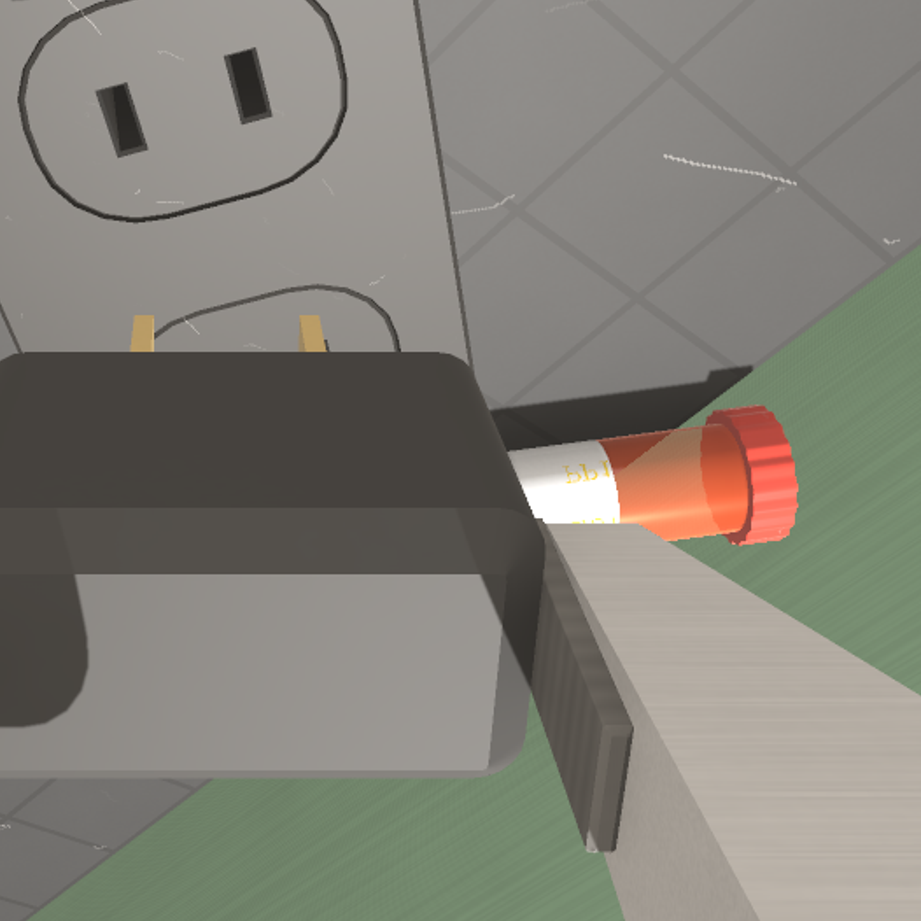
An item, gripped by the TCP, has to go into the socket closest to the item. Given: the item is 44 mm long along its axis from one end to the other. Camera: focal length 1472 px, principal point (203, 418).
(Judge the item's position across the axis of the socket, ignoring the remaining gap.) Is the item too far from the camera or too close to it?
Too close to the camera, by 1 mm.
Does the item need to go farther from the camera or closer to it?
Farther from the camera, by 1 mm.
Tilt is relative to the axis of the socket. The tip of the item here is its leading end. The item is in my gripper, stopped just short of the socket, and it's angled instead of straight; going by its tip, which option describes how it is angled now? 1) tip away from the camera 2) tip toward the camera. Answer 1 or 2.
1
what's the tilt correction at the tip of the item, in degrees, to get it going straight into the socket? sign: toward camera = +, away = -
+20°
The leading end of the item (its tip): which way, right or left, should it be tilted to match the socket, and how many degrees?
Left, 3°
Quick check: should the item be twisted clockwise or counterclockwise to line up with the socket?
counterclockwise
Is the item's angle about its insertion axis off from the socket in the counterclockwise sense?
No.
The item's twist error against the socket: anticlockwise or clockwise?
The twist error is clockwise.
